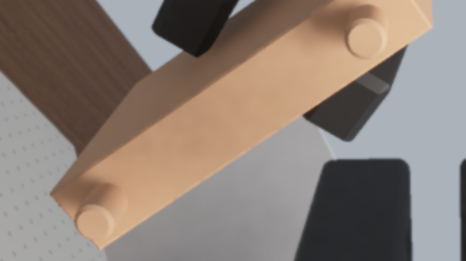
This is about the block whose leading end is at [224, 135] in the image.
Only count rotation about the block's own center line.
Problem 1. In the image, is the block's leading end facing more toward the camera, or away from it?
Toward
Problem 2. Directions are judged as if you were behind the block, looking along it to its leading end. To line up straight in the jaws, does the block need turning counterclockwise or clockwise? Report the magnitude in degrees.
24 degrees clockwise
